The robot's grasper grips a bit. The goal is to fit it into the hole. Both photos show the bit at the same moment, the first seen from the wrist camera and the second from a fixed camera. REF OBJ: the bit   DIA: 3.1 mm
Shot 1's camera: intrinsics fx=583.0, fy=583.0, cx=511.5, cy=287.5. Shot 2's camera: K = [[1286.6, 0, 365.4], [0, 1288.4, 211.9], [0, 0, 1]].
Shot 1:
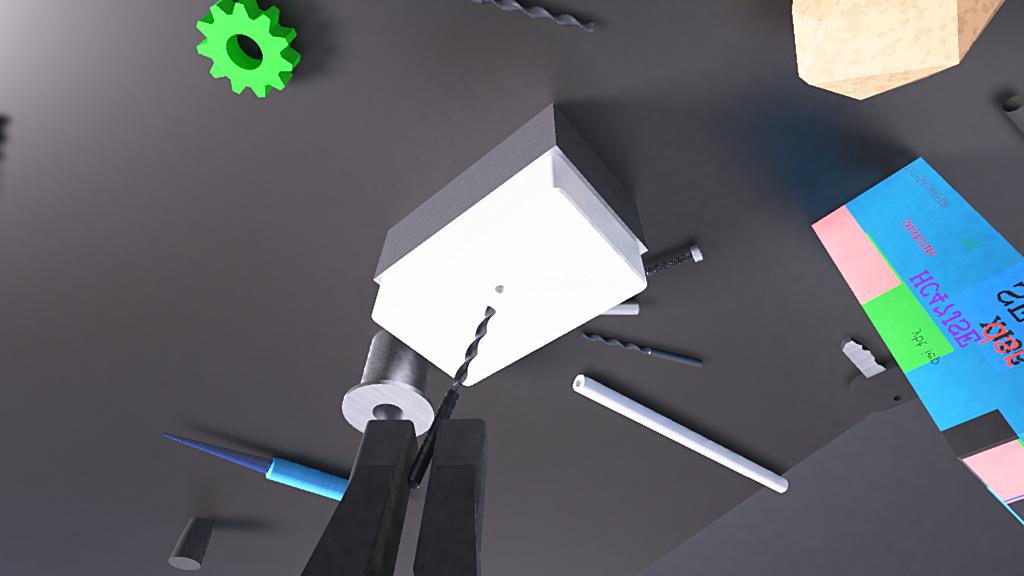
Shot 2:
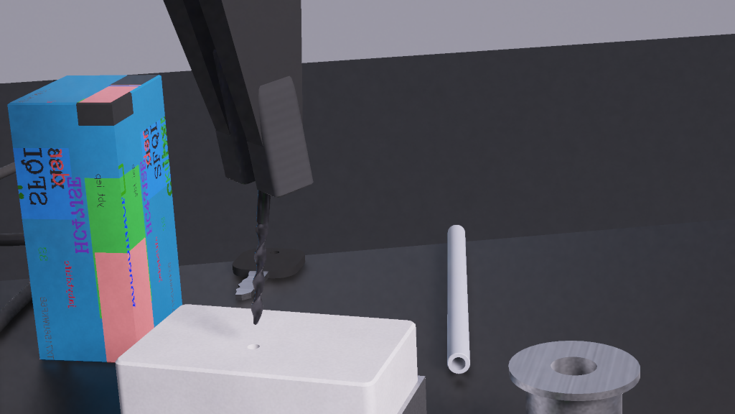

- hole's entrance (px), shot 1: [500, 289]
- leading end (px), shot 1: [491, 308]
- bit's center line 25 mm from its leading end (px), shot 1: [460, 377]
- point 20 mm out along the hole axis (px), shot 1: [497, 341]
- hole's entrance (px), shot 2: [253, 346]
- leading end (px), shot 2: [255, 321]
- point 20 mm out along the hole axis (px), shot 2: [247, 274]
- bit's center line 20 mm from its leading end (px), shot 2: [260, 255]
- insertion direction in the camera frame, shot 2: [0.04, 0.96, 0.29]
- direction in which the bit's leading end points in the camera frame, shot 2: [-0.10, 0.87, 0.49]
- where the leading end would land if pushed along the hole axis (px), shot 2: [258, 348]
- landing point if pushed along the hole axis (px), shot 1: [493, 290]
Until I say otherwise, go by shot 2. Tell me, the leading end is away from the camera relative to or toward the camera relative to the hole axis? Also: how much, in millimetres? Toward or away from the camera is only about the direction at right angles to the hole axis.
toward, 2 mm
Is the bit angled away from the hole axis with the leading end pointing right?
no
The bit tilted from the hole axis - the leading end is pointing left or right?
left
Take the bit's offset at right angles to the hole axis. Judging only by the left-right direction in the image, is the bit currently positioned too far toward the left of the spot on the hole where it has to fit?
No
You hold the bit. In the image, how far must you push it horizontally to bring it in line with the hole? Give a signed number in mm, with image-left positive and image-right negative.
+1 mm
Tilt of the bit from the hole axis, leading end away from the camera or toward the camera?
away
